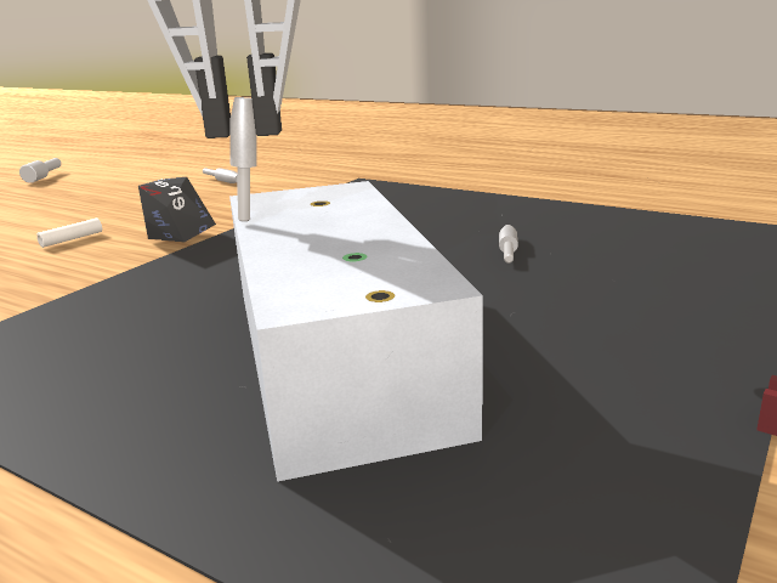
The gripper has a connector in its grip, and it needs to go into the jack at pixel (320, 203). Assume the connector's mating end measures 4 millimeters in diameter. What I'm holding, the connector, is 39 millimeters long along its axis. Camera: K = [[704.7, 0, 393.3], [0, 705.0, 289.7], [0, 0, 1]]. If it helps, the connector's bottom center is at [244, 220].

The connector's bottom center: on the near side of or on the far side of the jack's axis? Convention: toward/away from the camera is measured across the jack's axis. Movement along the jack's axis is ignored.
near side

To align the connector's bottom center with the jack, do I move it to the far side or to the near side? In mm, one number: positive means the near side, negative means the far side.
-17.7

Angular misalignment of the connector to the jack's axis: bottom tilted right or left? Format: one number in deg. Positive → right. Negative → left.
-7

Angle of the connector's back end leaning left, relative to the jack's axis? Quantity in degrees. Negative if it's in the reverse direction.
-7

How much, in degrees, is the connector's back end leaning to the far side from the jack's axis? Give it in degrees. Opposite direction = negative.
3

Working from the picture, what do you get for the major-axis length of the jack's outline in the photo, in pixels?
13 px

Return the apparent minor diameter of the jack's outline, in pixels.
3 px

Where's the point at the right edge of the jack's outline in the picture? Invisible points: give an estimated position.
[326, 203]

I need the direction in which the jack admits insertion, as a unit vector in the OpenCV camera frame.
[0.04, 0.92, 0.39]

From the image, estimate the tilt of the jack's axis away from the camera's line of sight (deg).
75°

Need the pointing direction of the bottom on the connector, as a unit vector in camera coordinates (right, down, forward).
[-0.06, 0.94, 0.33]

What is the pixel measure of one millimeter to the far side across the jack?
0.8

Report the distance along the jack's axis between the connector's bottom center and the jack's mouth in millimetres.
1.6 mm

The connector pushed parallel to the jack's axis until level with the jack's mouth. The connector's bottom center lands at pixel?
[244, 225]

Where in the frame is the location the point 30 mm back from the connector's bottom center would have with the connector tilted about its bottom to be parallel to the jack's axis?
[231, 127]

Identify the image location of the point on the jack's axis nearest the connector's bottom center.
[319, 199]
